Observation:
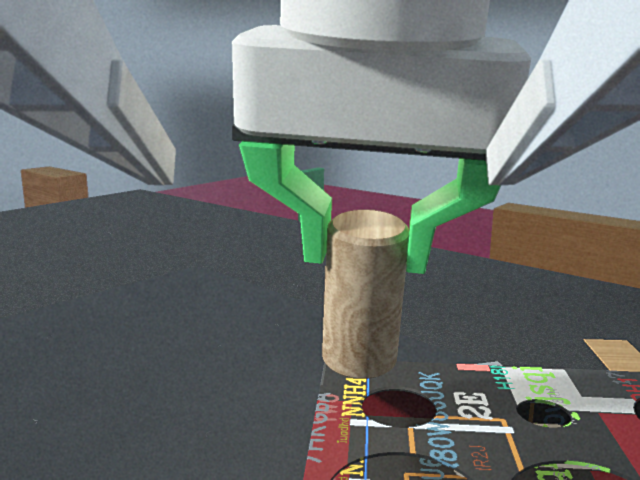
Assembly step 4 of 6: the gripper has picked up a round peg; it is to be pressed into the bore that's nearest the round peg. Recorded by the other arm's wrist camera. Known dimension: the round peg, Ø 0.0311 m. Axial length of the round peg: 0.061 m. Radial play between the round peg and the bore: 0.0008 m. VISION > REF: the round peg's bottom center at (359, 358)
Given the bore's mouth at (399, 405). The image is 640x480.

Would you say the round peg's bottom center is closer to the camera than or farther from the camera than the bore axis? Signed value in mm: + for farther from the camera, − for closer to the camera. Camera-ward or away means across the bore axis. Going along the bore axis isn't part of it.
-6.7
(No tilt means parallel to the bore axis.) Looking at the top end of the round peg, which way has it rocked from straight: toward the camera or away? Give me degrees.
Toward the camera, 10°
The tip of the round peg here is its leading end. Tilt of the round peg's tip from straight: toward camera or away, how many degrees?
Away, 10°
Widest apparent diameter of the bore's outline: 75 px
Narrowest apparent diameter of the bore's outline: 38 px
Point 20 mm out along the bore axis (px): (401, 363)
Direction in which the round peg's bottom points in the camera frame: [-0.04, 0.91, 0.42]
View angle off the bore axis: 60 deg
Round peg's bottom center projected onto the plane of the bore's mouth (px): (357, 411)
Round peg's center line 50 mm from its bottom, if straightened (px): (362, 243)
